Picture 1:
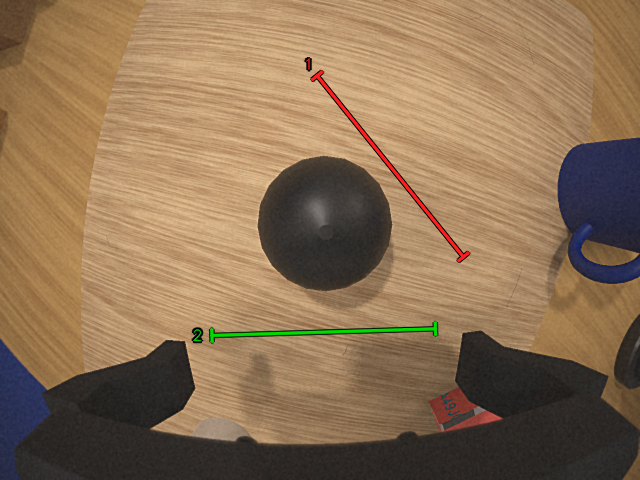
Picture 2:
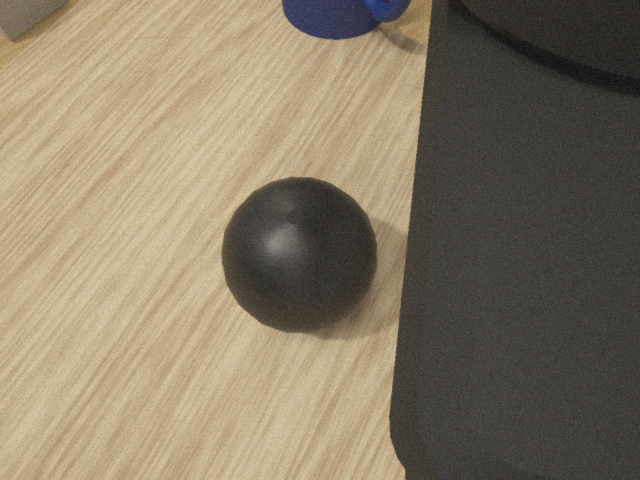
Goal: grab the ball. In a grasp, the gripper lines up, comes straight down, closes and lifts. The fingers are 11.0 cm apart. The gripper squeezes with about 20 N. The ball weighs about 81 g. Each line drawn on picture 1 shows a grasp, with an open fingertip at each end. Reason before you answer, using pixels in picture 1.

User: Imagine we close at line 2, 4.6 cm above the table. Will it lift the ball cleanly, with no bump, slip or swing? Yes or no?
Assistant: Open fingertips: [211, 335] and [435, 328]
Way in: clear.
Between the pads: nothing. They close 1.2 cm to the side of it.
Answer: No
